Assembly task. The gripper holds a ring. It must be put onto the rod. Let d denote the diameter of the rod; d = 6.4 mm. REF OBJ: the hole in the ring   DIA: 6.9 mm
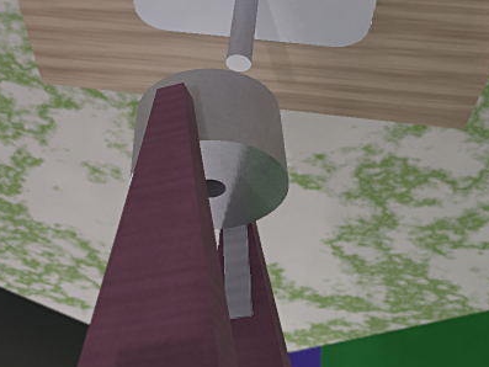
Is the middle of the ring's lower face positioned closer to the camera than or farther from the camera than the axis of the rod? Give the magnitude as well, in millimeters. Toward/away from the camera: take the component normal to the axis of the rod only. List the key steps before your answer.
Leading end at [208, 116], rod at [238, 63]
Gap along the axis ≈ 16.7 mm
Pushed straight on, it lands at [217, 61]
Its miss has a component of 1.1 px farther from the camera
Scale that way ≈ 2.6 px/mm
Offset = 1.1 / 2.6 = 0.4 mm
=> farther, 0.4 mm

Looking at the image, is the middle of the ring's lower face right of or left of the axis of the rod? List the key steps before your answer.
Leading end at [208, 116], rod at [238, 63]
Gap along the axis ≈ 16.7 mm
Pushed straight on, it lands at [217, 61]
Its miss has a component of 21.4 px left
Scale that way ≈ 4.02 px/mm
Offset = 21.4 / 4.02 = 5.3 mm
=> left

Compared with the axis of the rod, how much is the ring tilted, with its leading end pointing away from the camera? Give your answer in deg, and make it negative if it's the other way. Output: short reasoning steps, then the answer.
Leading end at [208, 116]
10 mm back along its center line: [208, 153]
If it were straight, that would be at [201, 154]
The difference has a component of 1.6 px closer to the camera
At about 2.49 px/mm, that's 1.6 / 2.49 = 0.6 mm
Its tail end leans asin(0.6 / 10) = 3° that way, so its leading end points farther from the camera
=> 3

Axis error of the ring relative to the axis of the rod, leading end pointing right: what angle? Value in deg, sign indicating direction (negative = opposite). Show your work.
Leading end at [208, 116]
10 mm back along its center line: [208, 153]
If it were straight, that would be at [201, 154]
The difference has a component of 6.7 px right
At about 4.59 px/mm, that's 6.7 / 4.59 = 1.5 mm
Its tail end leans asin(1.5 / 10) = 9° that way, so its leading end points left
=> -9

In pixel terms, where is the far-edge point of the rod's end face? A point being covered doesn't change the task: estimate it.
[237, 71]

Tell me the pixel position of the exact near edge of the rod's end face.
[239, 55]

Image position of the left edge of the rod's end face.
[225, 61]

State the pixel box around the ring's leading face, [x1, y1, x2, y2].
[136, 67, 279, 158]

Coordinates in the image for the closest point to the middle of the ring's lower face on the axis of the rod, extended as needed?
[231, 118]
